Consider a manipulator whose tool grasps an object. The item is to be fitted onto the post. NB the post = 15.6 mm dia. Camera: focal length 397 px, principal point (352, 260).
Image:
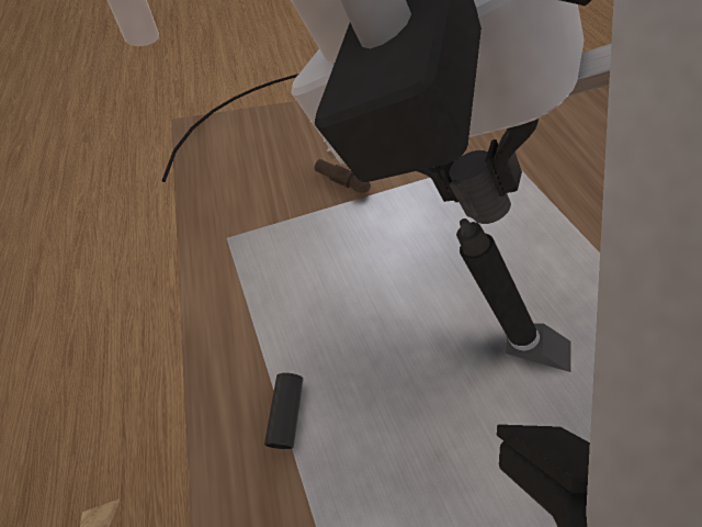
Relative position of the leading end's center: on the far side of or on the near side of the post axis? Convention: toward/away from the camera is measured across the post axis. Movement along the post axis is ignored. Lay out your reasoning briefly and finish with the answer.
Leading end at (491, 209), post at (463, 221)
Gap along the axis ≈ 0.5 mm
Pushed straight on, it lands at (491, 210)
Its miss has a component of 1.8 px to the near side
Scale that way ≈ 1.22 px/mm
Offset = 1.8 / 1.22 = 1.5 mm
Final answer: near side
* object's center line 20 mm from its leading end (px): (477, 182)
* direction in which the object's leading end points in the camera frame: [0.54, 0.59, 0.60]
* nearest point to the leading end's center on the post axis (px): (463, 220)
